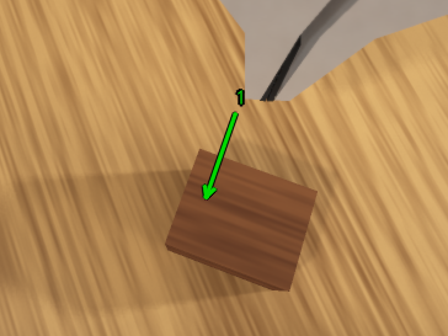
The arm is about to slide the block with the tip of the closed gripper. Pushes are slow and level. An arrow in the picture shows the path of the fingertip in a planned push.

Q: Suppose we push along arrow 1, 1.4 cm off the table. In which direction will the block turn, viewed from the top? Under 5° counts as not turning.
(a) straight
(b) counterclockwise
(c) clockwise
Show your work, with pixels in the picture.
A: The push goes from (235, 113) to (206, 197).
In the picture, it goes mostly down.
The center of mass is at (237, 222).
The push's line passes left of the center of mass.
Pushing down, left of the center of mass, turns it counterclockwise.
Answer: b
